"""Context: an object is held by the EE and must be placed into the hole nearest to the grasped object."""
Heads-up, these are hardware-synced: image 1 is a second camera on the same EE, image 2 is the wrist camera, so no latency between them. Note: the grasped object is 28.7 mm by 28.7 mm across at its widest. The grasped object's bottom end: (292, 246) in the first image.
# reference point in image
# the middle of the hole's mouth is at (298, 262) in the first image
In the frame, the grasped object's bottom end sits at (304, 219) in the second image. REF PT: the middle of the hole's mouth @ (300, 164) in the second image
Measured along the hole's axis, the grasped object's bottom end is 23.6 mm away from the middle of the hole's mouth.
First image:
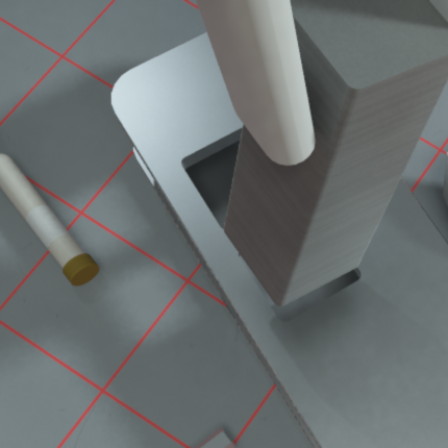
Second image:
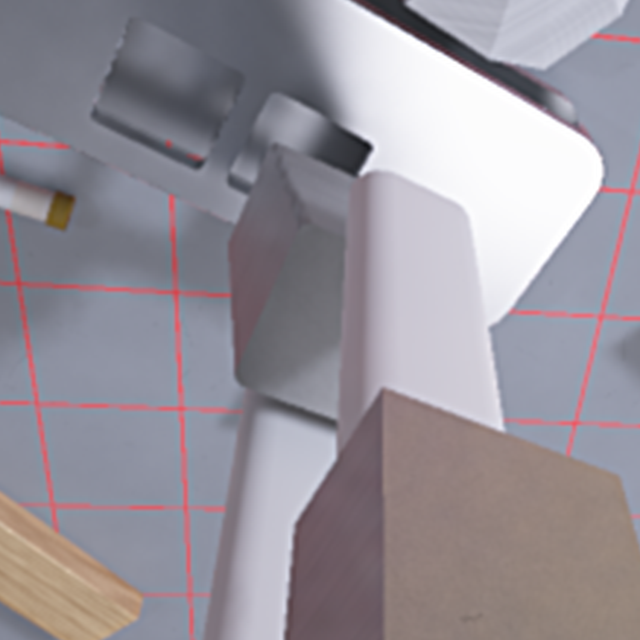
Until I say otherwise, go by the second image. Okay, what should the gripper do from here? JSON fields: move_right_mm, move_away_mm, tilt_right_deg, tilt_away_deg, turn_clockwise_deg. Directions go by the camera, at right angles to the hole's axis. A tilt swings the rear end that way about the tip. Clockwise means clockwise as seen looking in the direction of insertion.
{"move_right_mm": -2.3, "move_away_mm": -3.8, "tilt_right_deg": -5, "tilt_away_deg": 15, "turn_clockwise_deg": 3}
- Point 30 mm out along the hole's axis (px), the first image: (292, 222)
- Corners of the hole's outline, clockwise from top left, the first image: (233, 248), (314, 203), (363, 276), (282, 324)
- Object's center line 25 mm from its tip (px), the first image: (308, 196)
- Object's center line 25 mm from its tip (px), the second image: (314, 244)
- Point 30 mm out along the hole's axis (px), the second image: (295, 216)
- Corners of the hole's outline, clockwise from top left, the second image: (273, 89), (377, 145), (324, 233), (223, 184)
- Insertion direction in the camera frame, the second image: [-0.11, -0.57, 0.81]
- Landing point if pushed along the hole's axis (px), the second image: (307, 179)
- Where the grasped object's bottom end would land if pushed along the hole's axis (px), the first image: (297, 276)

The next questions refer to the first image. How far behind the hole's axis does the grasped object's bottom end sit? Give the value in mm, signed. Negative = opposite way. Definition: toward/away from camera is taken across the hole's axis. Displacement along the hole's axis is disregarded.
-4.3

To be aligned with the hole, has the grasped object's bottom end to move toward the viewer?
No
